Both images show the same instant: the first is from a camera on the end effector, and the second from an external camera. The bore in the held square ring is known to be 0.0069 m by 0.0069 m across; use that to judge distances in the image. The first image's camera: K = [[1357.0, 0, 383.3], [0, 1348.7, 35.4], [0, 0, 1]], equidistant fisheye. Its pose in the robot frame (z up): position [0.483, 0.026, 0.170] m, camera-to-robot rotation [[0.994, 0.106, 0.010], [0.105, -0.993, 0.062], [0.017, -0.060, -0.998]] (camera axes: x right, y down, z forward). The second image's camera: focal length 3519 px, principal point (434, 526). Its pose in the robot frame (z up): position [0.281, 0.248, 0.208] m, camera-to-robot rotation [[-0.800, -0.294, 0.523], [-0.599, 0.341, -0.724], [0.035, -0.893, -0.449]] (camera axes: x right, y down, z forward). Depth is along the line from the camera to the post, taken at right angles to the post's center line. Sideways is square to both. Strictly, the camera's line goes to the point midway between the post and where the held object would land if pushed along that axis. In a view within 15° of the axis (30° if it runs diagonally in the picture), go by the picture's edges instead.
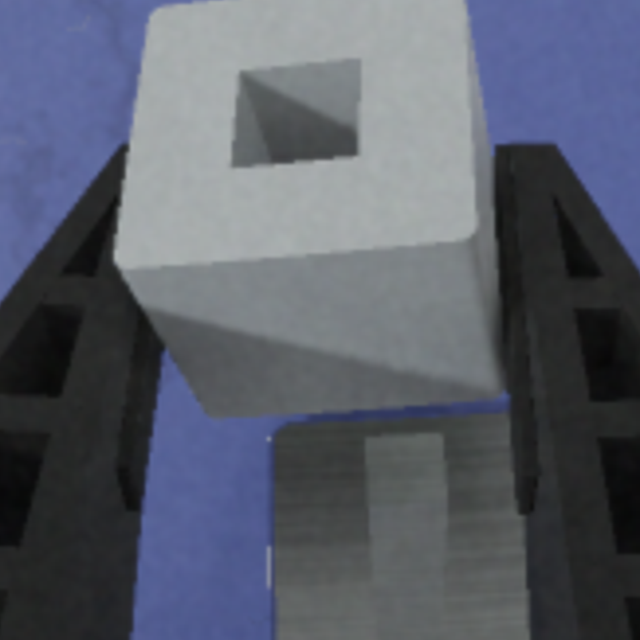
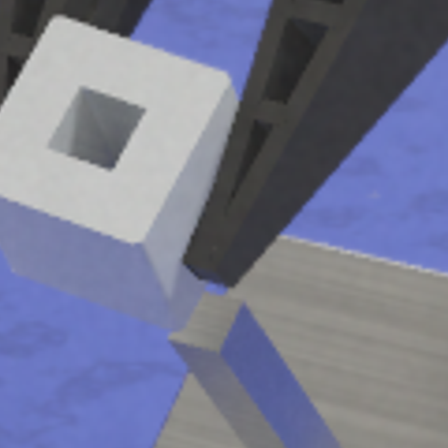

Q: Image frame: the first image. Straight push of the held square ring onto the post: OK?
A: No. Tilt the held square ring's tail end 8 deg right, pivoting on its leading end. Turn it 3 deg counterclockwise, as seen from its tail end. Move the held square ring 3.0 mm right and 1.9 mm to the near side. Then guide it straight on.

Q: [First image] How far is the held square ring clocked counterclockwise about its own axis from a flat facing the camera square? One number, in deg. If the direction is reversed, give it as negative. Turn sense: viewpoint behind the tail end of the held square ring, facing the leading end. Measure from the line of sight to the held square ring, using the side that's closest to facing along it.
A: -16
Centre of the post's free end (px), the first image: (405, 469)
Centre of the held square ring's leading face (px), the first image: (354, 283)
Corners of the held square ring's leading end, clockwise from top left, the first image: (222, 180), (492, 154), (508, 400), (203, 421)
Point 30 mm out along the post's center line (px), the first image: (402, 249)
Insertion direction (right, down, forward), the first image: [0.02, 0.69, 0.72]
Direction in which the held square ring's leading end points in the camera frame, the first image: [0.16, 0.67, 0.72]
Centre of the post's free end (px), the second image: (205, 319)
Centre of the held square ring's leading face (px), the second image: (139, 222)
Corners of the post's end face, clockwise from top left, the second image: (191, 287), (243, 300), (219, 352), (167, 339)
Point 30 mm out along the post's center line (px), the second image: (96, 164)
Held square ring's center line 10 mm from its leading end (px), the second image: (115, 169)
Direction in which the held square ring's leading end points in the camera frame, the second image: [0.15, 0.40, 0.90]
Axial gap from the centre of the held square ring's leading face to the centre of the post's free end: 23.8 mm
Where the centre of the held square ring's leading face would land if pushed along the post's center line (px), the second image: (223, 342)
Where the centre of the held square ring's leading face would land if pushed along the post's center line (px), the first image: (365, 449)
